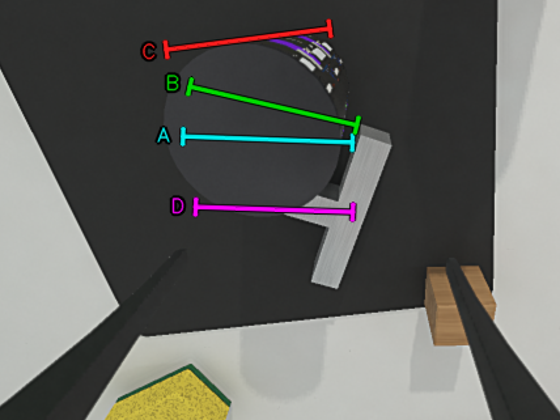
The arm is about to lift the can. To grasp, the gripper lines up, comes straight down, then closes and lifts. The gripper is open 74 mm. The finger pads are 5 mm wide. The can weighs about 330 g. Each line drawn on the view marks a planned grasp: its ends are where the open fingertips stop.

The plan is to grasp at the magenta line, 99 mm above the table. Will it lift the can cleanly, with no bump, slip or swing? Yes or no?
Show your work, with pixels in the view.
Open fingertips: (195, 206) and (352, 212)
Way in: clear.
Between the pads: nothing. They close 5 mm to the side of it.
Answer: No
